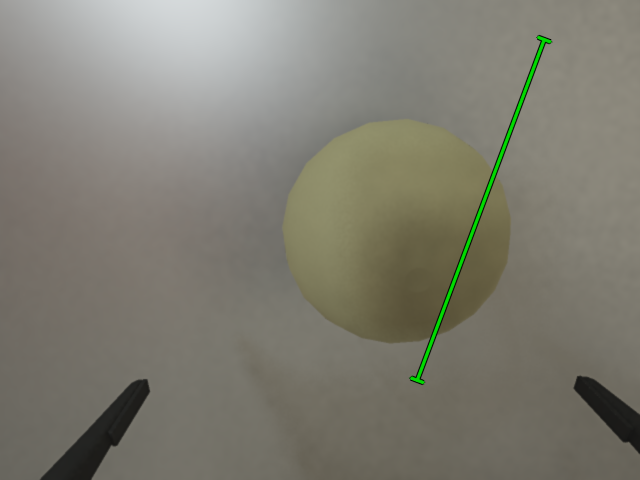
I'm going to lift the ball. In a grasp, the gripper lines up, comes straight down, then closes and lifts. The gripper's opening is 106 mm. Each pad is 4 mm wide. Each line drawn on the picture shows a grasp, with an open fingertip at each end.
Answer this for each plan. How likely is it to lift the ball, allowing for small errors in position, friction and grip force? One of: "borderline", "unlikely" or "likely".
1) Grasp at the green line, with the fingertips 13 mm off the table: unlikely
